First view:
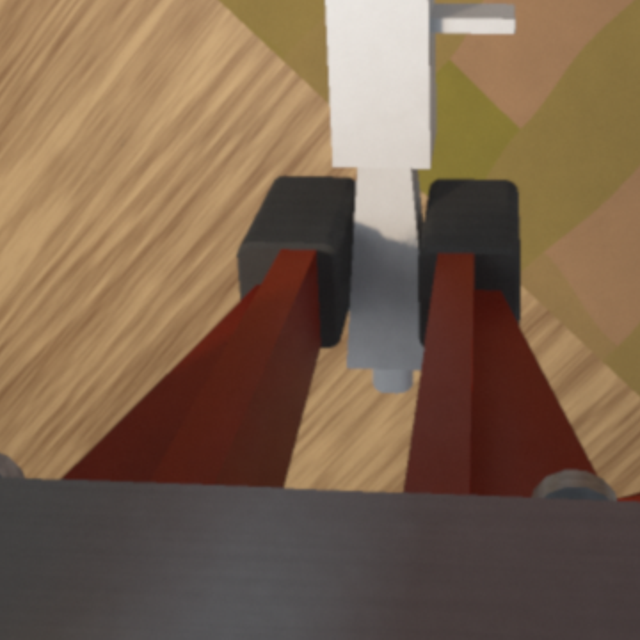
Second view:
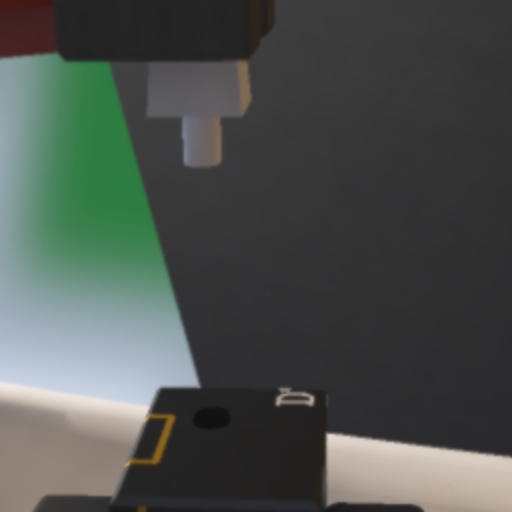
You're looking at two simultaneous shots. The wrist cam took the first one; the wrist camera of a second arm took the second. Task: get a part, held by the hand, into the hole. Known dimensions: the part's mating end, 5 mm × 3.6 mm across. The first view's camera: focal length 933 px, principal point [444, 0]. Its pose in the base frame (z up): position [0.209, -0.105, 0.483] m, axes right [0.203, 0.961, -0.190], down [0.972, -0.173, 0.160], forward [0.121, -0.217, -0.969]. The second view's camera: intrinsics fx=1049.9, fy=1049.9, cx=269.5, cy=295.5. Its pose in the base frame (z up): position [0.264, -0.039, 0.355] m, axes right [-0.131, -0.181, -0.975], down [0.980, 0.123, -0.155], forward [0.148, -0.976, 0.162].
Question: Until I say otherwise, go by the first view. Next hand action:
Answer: It's lined up and straight, so push it straight in.
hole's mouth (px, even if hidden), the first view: [398, 574]
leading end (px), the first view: [393, 383]
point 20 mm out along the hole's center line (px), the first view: [394, 445]
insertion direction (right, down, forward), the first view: [0.01, 0.96, 0.27]
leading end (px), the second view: [203, 162]
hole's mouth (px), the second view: [212, 418]
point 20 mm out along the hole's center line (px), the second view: [206, 246]
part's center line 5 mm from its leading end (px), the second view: [201, 113]
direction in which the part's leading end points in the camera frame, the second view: [0.01, 0.94, 0.34]
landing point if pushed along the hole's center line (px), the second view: [212, 418]
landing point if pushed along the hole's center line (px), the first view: [398, 574]
